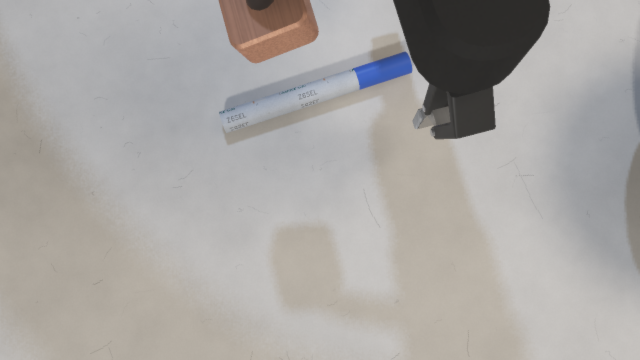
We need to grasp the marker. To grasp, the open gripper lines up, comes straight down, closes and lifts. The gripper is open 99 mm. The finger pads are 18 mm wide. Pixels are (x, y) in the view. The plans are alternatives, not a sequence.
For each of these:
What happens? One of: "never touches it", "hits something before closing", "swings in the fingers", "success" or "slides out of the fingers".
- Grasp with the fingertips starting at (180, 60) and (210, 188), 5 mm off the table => never touches it
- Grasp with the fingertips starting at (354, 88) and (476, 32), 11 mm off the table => hits something before closing
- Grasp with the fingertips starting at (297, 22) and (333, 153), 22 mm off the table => never touches it
